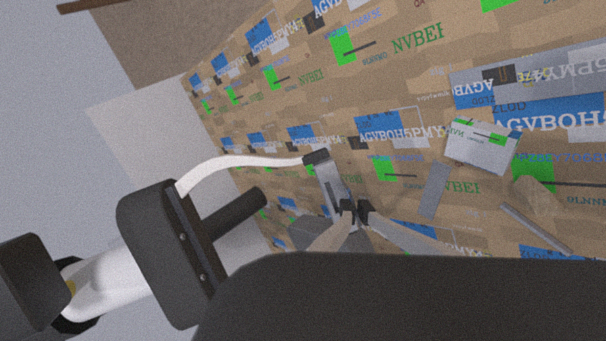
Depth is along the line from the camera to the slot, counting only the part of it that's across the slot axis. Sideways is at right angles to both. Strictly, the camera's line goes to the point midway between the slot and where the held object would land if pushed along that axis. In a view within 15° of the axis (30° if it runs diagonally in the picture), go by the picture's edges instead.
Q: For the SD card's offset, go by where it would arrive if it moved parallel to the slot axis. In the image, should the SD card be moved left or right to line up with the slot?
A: Left

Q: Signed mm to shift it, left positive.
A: 10.6 mm

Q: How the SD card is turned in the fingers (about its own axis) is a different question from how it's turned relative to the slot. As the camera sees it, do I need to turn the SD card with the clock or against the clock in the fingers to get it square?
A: with

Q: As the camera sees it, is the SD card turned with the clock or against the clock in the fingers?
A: against
